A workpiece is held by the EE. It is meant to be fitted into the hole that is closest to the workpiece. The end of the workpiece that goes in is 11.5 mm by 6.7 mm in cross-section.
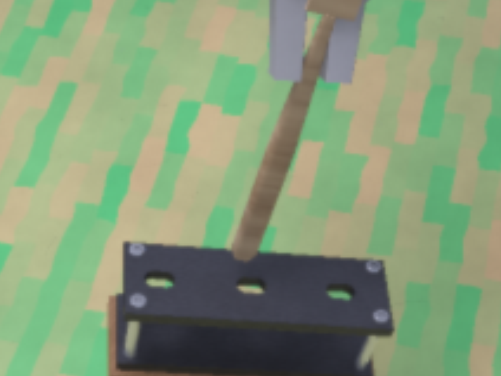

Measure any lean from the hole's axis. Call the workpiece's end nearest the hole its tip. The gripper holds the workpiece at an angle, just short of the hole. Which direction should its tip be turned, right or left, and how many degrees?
Right, 4.2 degrees
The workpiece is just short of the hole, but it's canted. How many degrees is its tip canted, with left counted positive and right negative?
+4.2°
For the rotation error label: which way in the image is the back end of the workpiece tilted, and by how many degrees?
Right, 4.2°
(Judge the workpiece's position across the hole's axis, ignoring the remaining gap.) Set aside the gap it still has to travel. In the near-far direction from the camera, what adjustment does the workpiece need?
Move it nearer the camera.
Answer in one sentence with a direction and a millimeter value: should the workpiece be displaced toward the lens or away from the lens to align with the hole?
It should be displaced 4.9 mm toward the lens.
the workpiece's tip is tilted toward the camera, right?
yes
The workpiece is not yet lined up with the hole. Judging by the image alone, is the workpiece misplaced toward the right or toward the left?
Toward the left
